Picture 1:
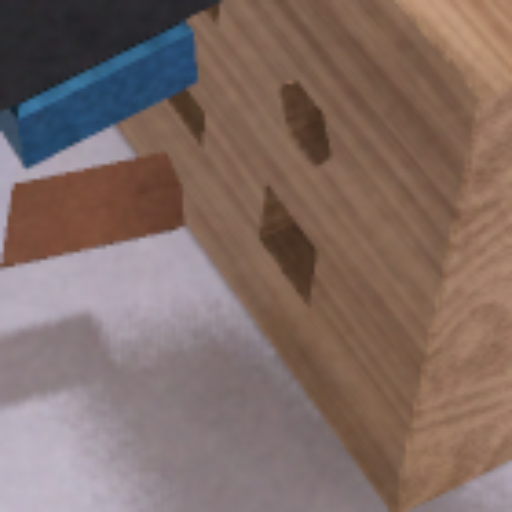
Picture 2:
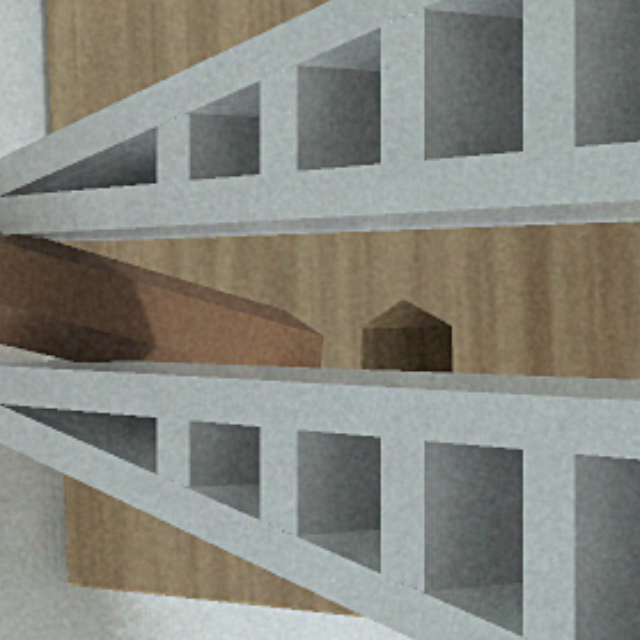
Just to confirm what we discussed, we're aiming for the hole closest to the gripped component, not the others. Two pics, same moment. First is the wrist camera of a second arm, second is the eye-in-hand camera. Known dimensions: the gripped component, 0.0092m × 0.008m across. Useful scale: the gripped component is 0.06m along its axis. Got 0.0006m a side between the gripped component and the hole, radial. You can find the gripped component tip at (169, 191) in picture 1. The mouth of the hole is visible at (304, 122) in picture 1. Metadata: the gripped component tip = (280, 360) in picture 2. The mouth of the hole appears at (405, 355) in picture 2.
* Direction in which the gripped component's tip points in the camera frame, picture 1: [0.95, -0.15, 0.27]
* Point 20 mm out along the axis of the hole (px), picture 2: (278, 359)
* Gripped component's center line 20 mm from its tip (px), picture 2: (149, 325)
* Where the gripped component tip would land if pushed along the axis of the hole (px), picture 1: (303, 134)
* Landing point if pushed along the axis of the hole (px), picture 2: (387, 356)

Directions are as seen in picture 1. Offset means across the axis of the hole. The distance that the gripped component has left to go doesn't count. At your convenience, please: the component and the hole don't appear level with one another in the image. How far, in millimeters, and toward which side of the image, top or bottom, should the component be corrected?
Toward the top, 1 mm

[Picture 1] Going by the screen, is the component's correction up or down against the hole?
The correction is up on the screen.
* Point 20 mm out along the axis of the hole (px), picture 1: (145, 190)

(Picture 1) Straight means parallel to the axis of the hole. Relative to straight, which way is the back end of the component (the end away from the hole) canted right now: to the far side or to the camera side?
Far side

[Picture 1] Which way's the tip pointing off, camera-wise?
Toward the camera.
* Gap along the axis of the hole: 17 mm

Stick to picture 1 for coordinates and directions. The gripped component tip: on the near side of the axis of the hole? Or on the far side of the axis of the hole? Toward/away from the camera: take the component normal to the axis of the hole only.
Far side

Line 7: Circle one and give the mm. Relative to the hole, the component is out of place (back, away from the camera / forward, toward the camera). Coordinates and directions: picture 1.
Back, away from the camera, 2 mm

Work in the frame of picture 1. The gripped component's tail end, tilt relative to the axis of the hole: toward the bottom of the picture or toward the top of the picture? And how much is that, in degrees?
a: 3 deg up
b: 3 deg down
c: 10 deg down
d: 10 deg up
d

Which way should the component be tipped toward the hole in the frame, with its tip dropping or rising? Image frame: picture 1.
rising
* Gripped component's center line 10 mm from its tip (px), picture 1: (80, 210)
